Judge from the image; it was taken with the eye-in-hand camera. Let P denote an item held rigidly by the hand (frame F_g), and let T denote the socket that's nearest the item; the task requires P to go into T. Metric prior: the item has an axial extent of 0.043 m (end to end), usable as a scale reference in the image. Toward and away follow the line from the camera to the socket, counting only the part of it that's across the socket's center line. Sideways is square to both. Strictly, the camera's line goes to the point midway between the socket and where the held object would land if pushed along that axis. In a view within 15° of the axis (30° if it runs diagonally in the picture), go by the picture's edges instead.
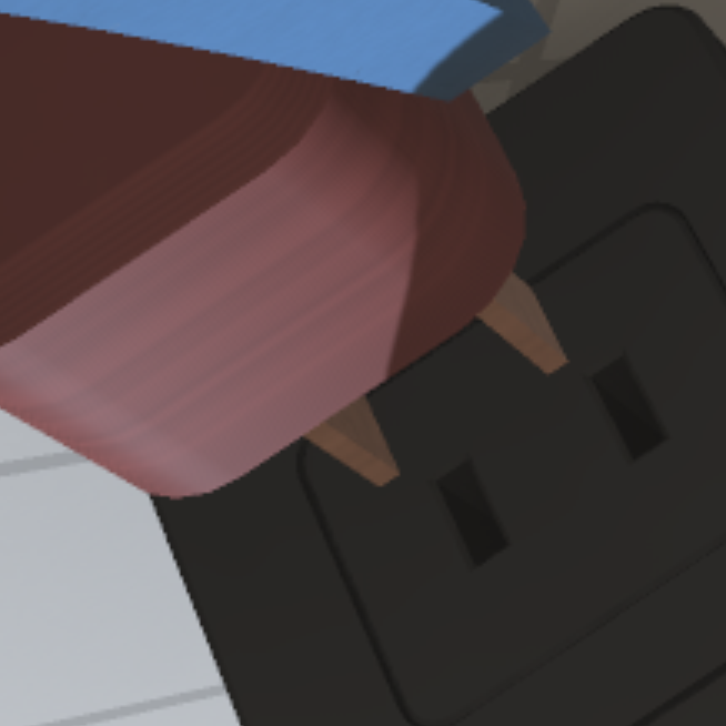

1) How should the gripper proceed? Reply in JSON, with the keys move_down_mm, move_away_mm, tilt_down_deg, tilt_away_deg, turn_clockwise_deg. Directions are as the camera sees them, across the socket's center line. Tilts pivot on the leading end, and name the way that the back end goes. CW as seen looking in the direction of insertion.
{"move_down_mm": 0.2, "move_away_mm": -0.5, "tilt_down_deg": 0, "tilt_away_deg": 0, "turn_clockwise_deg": 0}
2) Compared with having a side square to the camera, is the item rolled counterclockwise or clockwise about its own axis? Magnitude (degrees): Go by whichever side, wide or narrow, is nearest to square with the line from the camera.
22 degrees clockwise
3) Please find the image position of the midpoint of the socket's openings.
(546,458)
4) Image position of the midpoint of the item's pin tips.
(459,388)
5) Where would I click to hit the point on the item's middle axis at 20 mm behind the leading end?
(289,259)
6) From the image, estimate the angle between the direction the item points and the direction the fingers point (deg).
29
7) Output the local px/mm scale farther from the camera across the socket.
12.4
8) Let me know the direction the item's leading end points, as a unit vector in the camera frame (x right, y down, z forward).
[0.29, 0.42, 0.86]
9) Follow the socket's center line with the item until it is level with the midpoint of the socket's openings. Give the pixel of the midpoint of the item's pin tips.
(543,452)
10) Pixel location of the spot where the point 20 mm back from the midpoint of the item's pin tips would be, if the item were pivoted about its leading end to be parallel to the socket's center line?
(289,262)
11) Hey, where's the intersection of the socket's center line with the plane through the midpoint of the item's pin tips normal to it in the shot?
(461,395)
